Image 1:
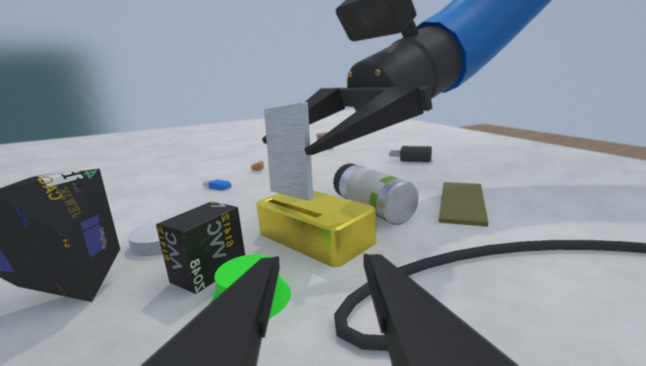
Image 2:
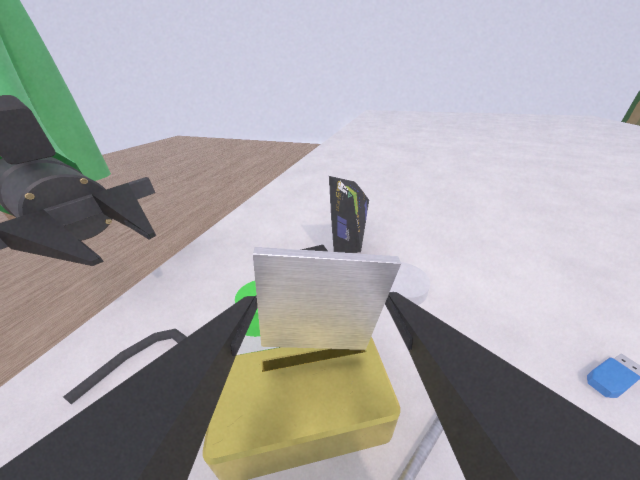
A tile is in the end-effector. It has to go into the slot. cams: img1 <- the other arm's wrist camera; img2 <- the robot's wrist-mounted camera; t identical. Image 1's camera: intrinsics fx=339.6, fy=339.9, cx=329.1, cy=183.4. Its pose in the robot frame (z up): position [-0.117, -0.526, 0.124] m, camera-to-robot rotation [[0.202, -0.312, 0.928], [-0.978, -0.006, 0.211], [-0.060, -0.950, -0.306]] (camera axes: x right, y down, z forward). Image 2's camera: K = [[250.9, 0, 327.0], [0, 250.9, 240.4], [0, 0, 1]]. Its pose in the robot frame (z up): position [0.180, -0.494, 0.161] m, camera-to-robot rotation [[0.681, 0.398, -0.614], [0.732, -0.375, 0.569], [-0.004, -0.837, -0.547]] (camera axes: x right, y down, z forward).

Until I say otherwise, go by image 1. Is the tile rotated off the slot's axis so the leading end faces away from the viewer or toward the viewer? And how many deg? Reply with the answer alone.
9 degrees toward

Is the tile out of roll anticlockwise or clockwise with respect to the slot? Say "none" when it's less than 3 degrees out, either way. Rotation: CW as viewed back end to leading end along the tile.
Clockwise

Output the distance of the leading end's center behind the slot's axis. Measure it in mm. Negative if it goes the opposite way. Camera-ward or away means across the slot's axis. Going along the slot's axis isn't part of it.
0.0

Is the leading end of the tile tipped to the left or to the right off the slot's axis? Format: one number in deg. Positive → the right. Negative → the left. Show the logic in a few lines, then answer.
Leading end at [290, 195]
50 mm back along its center line: [285, 128]
If it were straight, that would be at [283, 129]
The difference has a component of 2.0 px to the right
At about 1.39 px/mm, that's 2.0 / 1.39 = 1.4 mm
Its back end leans asin(1.4 / 50) = 2° that way, so its leading end points to the left
Answer: -2
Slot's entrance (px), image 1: [292, 207]
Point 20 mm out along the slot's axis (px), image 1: [289, 182]
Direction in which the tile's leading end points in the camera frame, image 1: [0.05, 0.99, 0.16]
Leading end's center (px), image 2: [314, 344]
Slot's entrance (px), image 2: [314, 355]
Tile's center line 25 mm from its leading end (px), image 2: [318, 317]
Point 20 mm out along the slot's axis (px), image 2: [313, 333]
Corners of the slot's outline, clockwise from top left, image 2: [262, 360], [362, 342], [365, 351], [262, 371]
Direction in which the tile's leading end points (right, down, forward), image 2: [-0.12, 0.78, 0.62]
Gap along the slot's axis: 9.8 mm
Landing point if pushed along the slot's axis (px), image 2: [315, 355]
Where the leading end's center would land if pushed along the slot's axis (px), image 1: [291, 207]

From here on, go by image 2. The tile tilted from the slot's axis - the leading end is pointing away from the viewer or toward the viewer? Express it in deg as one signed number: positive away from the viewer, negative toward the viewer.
+6

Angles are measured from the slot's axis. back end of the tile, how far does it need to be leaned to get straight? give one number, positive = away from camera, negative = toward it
+6°
